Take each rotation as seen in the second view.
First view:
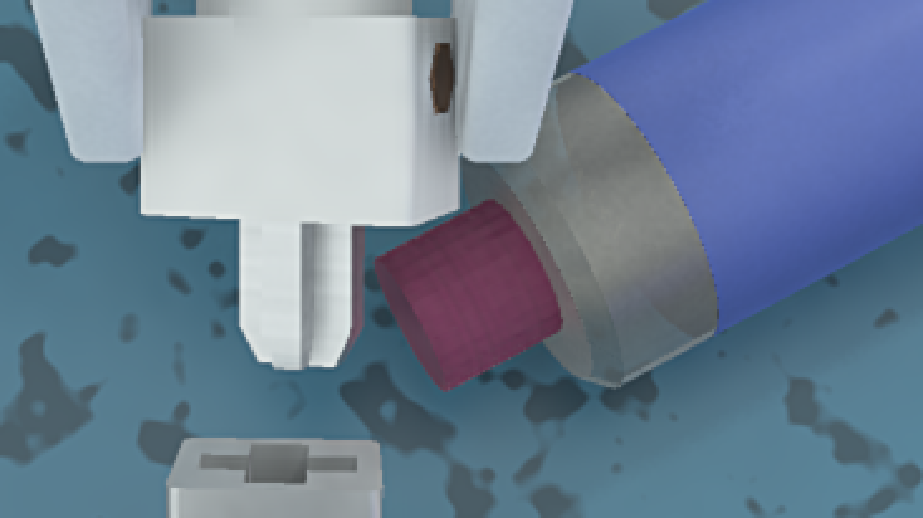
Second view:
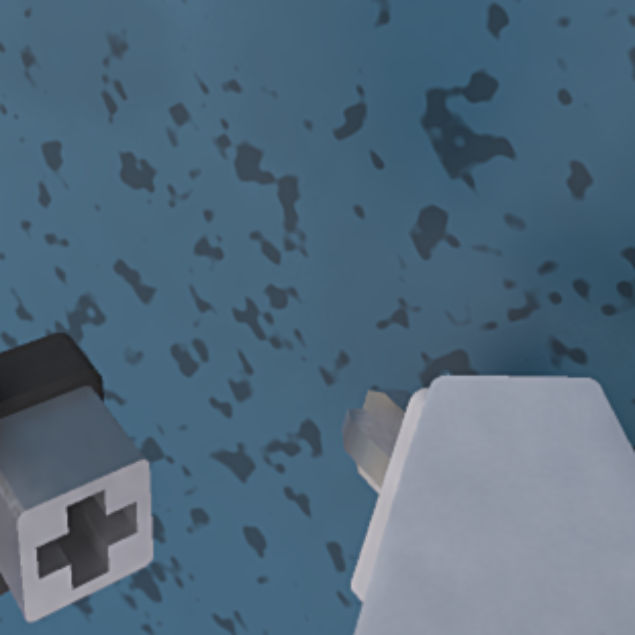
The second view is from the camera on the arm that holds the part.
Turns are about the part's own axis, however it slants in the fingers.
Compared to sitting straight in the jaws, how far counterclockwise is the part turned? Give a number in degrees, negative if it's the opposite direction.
-20
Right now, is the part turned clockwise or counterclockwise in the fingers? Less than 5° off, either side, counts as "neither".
Clockwise
